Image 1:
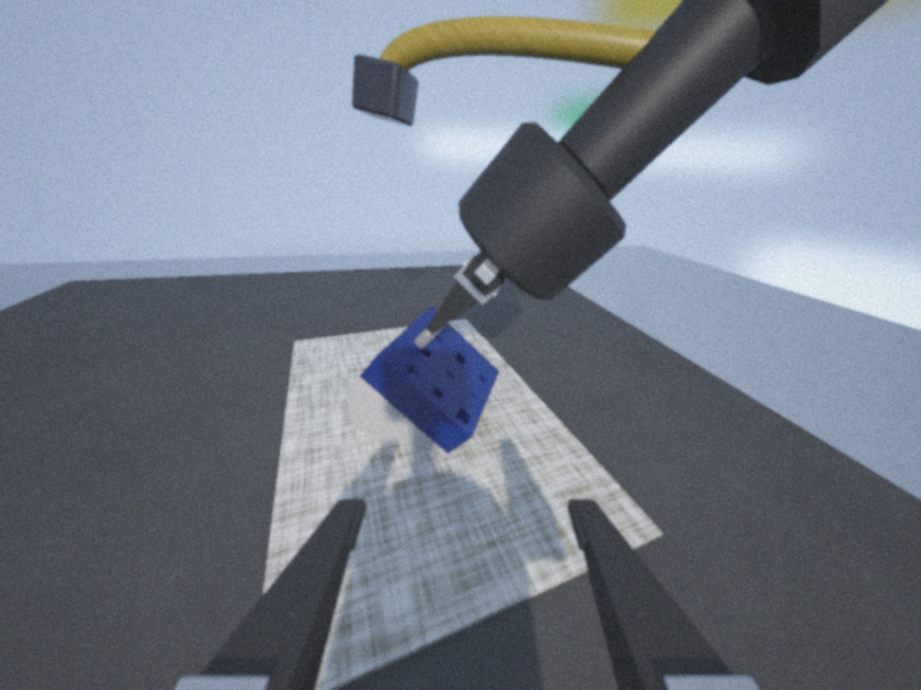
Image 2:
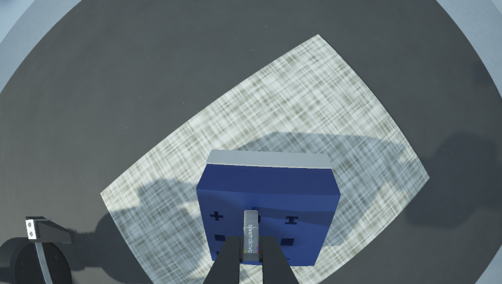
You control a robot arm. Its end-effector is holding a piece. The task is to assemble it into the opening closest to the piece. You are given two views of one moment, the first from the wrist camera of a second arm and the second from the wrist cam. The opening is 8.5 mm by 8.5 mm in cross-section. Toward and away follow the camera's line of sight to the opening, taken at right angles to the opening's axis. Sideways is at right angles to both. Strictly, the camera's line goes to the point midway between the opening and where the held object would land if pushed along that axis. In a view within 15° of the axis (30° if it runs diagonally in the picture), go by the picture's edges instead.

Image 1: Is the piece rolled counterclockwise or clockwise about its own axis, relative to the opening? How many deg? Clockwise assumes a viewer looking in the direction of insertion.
Can't tell exactly from this view: somewhere between 6.0 degrees clockwise and 23.0 degrees counterclockwise. A closer look or another angle would help.

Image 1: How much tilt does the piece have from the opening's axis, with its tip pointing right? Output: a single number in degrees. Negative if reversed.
-1.2

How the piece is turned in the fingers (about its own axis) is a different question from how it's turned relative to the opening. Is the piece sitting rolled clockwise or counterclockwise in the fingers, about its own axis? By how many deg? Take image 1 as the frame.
Hard to tell from this view: somewhere between 20.0 degrees clockwise and 8.0 degrees counterclockwise. A closer look or another angle would help.

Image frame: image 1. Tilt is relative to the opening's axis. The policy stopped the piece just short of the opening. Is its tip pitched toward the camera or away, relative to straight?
Its tip is pitched toward the camera.
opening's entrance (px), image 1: (426, 352)
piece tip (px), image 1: (419, 343)
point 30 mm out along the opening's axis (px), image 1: (450, 327)
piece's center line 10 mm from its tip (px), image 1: (428, 334)
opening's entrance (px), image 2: (253, 219)
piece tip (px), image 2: (250, 214)
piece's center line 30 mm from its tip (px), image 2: (250, 256)
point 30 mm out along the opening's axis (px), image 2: (249, 258)
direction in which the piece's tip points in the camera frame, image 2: [0.00, -0.49, 0.87]
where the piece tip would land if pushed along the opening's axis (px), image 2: (251, 210)
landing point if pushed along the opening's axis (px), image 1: (417, 346)

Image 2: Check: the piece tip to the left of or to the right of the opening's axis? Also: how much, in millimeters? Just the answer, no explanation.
left, 2 mm

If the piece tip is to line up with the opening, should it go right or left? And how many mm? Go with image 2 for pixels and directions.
right, 2 mm

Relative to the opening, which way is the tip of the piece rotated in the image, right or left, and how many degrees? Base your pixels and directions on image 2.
Left, 4.8 degrees
